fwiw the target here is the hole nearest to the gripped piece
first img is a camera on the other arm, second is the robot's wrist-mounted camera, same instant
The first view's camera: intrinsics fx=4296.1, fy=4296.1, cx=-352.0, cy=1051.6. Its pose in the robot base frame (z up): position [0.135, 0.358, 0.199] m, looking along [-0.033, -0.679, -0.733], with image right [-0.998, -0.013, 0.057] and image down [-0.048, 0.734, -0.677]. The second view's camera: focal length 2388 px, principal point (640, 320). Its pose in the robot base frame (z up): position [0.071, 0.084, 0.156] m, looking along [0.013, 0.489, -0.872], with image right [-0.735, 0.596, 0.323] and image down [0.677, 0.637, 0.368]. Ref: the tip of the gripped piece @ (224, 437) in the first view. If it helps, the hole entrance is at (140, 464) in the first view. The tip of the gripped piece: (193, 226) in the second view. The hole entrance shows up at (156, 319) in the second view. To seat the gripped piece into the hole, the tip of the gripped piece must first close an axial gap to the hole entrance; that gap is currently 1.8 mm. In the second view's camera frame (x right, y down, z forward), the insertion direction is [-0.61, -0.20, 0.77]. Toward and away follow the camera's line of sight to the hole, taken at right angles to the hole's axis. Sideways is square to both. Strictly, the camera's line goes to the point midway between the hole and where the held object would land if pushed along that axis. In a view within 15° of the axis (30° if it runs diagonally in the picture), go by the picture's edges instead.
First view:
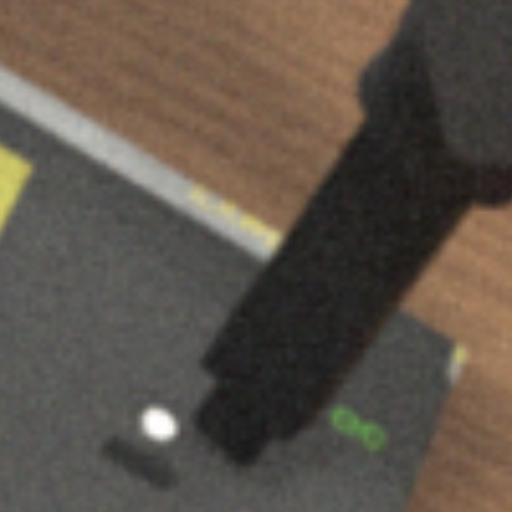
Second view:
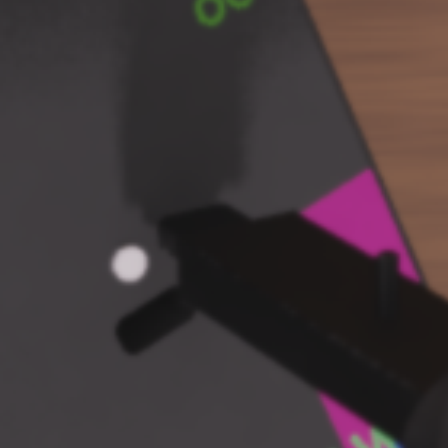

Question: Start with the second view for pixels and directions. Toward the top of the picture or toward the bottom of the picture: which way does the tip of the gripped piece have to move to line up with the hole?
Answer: Down
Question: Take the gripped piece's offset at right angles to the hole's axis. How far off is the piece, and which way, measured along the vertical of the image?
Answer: 6 mm toward the top
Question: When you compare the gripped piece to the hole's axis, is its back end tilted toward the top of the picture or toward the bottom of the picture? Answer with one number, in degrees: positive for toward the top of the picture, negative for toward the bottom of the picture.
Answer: -7
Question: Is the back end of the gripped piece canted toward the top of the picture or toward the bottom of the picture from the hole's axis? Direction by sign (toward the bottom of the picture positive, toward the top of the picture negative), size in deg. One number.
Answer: 7
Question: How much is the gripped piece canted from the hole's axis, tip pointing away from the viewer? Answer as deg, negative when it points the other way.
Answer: -5
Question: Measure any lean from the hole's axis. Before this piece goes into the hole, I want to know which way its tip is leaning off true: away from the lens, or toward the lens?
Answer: Toward the lens
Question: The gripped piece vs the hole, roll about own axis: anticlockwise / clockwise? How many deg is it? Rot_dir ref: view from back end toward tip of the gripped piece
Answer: Clockwise, 20 degrees
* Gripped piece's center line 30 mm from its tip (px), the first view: (425, 153)
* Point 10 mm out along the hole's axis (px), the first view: (212, 363)
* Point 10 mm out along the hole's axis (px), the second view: (234, 354)
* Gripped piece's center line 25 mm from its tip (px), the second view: (426, 372)
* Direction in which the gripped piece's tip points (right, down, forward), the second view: [-0.62, -0.34, 0.71]
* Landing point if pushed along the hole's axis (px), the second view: (180, 221)
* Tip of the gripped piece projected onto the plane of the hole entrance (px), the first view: (211, 455)
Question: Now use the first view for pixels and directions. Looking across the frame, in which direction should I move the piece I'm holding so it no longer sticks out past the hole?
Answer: To the left.
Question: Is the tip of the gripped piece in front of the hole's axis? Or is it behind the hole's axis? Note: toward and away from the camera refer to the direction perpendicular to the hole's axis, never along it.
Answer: Behind
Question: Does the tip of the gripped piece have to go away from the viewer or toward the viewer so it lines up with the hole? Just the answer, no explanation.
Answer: Toward
